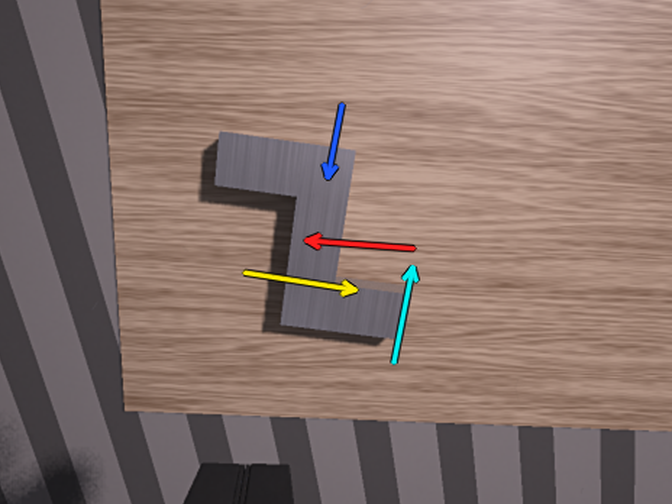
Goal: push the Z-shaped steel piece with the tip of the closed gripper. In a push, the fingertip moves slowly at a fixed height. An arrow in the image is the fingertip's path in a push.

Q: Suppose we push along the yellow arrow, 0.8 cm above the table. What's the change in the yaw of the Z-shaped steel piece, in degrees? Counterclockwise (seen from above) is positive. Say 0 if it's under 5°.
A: 36
